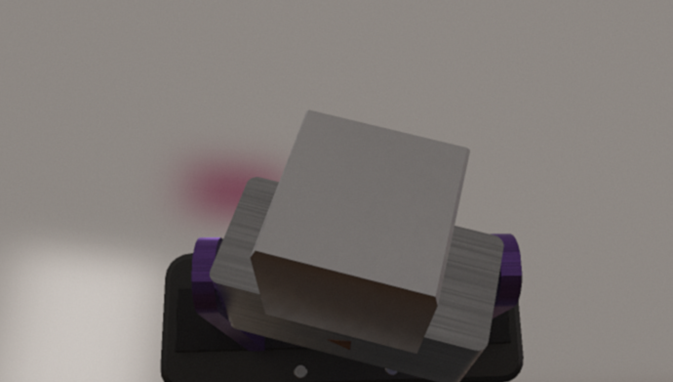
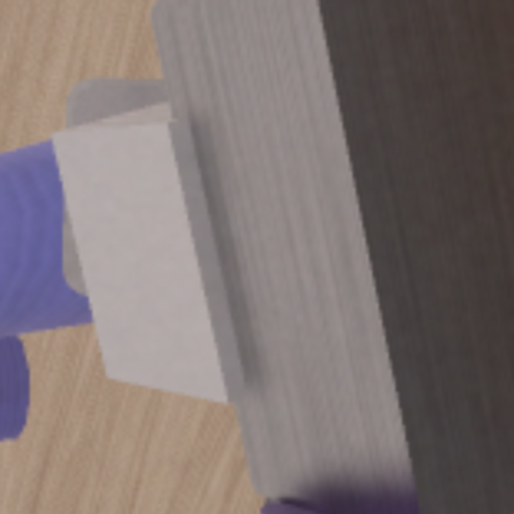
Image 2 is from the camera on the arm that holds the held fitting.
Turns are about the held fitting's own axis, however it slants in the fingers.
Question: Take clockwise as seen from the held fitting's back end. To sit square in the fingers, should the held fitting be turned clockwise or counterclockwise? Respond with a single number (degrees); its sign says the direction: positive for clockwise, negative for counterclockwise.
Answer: 16.7
